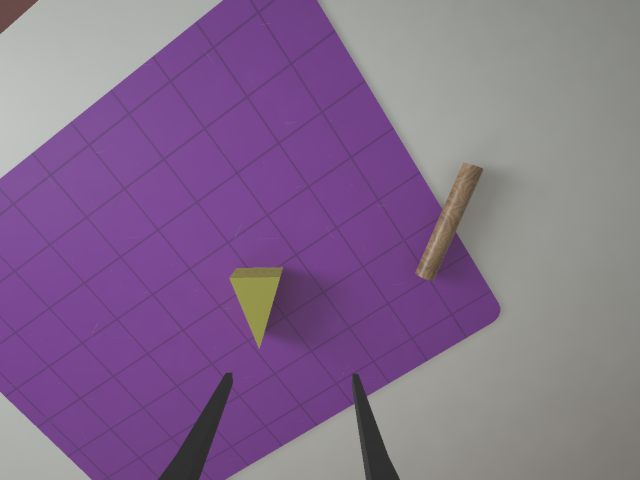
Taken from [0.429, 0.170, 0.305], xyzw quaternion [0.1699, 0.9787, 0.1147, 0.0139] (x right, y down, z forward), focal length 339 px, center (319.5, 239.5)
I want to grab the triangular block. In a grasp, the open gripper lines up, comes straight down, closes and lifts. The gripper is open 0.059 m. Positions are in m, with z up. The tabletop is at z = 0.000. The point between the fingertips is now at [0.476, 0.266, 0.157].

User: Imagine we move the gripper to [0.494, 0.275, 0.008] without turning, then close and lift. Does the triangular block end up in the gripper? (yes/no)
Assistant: no

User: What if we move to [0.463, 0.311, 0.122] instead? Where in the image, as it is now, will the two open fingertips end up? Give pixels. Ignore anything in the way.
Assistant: [293, 396] and [387, 397]
